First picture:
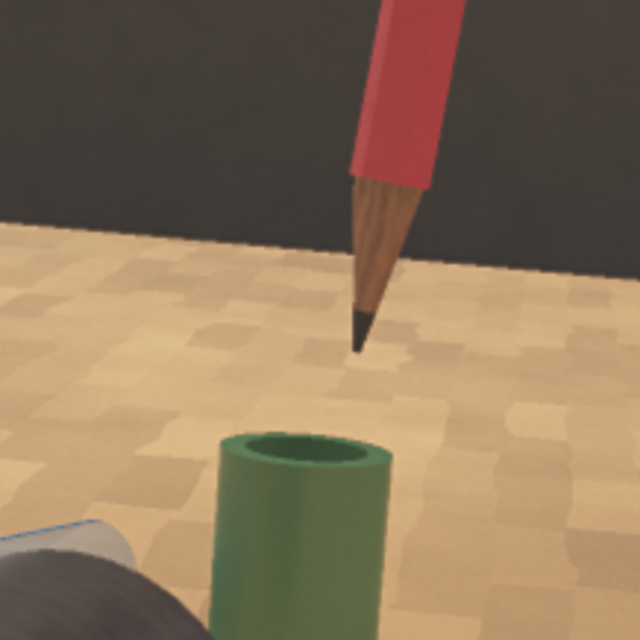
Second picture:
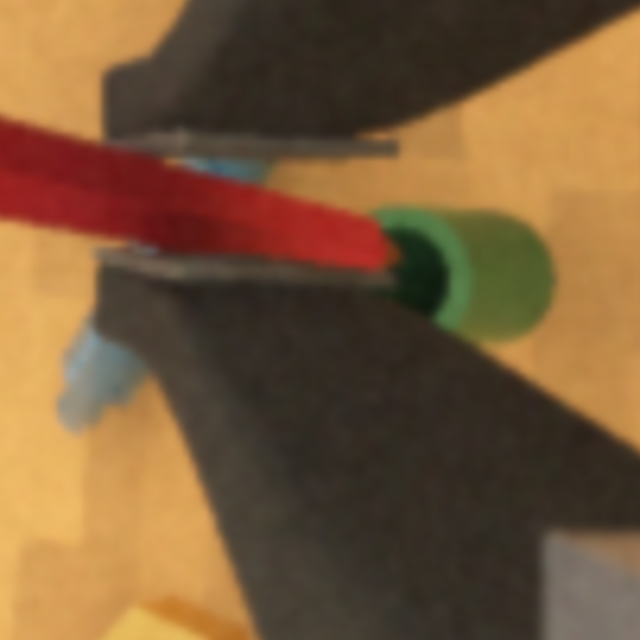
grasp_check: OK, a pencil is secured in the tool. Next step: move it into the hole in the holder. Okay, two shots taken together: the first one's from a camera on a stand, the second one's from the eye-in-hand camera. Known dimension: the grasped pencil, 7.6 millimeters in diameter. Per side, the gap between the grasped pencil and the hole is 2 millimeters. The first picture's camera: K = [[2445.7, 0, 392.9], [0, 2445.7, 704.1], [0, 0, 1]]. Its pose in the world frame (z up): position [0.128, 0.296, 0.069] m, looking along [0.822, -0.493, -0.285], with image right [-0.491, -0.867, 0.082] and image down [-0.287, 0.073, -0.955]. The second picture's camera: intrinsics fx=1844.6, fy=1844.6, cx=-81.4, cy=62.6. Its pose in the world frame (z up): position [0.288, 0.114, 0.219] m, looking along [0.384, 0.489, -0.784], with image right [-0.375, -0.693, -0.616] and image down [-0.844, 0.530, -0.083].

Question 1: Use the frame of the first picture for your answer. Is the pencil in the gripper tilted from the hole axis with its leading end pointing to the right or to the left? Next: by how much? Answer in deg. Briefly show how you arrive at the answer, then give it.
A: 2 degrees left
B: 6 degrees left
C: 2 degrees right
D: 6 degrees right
Leading end at x=356, y=353
30 mm back along its center line: x=418, y=25
If it were straight, that would be at x=382, y=19
The difference has a component of 36.9 px to the right
At about 11.1 px/mm, that's 36.9 / 11.1 = 3.3 mm
Its back end leans asin(3.3 / 30) = 6° that way, so its leading end points to the left
=> B
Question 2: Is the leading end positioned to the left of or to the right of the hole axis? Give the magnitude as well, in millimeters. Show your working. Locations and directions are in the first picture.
Leading end at x=356, y=353, hole at x=306, y=449
Gap along the axis ≈ 9.0 mm
Pushed straight in, it lands at x=349, y=447
Its miss has a component of 42.8 px to the right
Scale that way ≈ 10.68 px/mm
Offset = 42.8 / 10.68 = 4.0 mm
=> 4.0 mm right
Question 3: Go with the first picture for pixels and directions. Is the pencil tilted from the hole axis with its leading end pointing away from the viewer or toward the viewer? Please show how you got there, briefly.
If it were straight, the pencil would be seen about 82° from end-on
It's seen about 86° from end-on
Its back end leans 86 - 82 = 4° away from the viewer, so its leading end points toward the viewer
=> toward
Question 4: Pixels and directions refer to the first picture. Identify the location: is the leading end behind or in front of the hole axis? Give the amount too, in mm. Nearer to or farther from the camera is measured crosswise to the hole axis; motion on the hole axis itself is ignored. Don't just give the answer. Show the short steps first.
The first picture: leading end at x=356, y=353, hole at x=306, y=449
The second picture: leading end at x=400, y=257, hole at x=399, y=279
Let g be the gap along the axis, d the offset away from the first picture's camera, and s the offset to the right in the first picture
s ≈ 4.0 mm
In the first picture it looks 9.2 mm out along the axis: 0.98 g + 0.19 d = 9.2
In the second picture it looks -2.2 mm across the axis (down is positive): -1.0 d + 0.03 s = -2.2
Solving: g = 8.9 mm, d = 2.3 mm
=> 2.3 mm behind
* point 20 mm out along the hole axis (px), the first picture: x=322, y=232
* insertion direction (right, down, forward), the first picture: [-0.08, 0.96, 0.28]
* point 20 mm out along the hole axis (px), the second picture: x=318, y=280
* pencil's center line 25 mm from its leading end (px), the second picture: x=318, y=239
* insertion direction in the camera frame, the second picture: [0.62, 0.08, 0.78]
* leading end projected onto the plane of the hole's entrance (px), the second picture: x=434, y=257
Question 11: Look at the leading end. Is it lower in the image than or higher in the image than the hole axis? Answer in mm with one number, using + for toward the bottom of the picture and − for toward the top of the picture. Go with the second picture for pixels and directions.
-2.3
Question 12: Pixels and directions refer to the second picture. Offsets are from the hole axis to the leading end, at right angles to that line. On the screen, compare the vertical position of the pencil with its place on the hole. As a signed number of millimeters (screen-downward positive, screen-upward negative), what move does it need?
+2.3 mm
